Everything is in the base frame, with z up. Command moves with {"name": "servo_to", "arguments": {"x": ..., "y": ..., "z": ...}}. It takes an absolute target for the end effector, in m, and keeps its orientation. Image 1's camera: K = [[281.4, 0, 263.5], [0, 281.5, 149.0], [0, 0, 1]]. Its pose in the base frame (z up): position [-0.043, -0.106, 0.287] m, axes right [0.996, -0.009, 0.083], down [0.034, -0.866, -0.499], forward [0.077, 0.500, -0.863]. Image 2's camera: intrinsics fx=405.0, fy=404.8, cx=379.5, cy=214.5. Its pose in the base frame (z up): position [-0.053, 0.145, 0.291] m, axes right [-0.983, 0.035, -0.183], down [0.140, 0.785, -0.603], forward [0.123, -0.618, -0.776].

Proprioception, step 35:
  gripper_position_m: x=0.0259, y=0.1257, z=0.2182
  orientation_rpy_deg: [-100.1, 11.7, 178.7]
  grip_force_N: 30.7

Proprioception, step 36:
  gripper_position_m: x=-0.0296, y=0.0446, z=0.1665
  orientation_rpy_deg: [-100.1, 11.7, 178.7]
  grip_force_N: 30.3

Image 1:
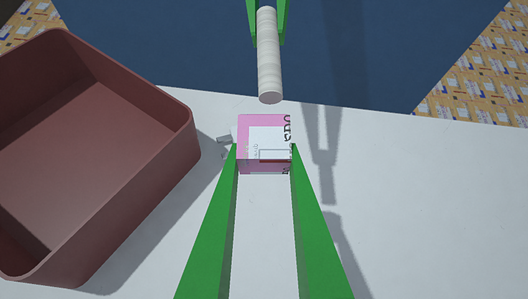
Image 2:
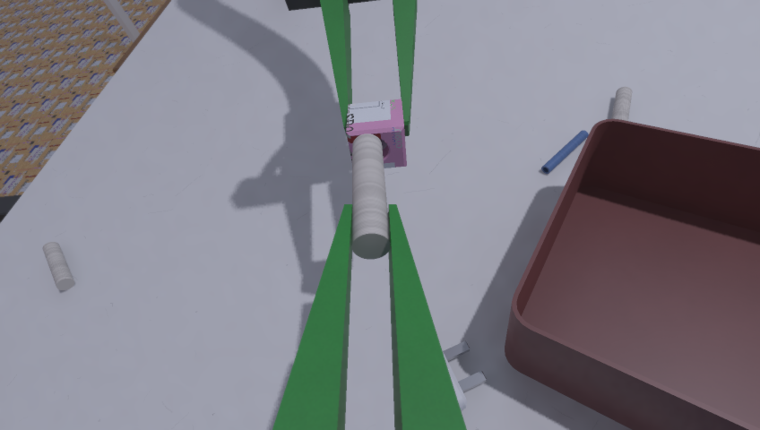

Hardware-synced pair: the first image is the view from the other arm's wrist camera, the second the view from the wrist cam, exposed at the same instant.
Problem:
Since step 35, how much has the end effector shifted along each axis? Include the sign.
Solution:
x=-0.0555, y=-0.0811, z=-0.0517
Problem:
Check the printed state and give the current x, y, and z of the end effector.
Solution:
x=-0.0296, y=0.0446, z=0.1665
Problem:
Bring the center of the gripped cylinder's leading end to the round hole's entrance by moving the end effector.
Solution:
{"name": "servo_to", "arguments": {"x": -0.0312, "y": 0.0355, "z": 0.1547}}
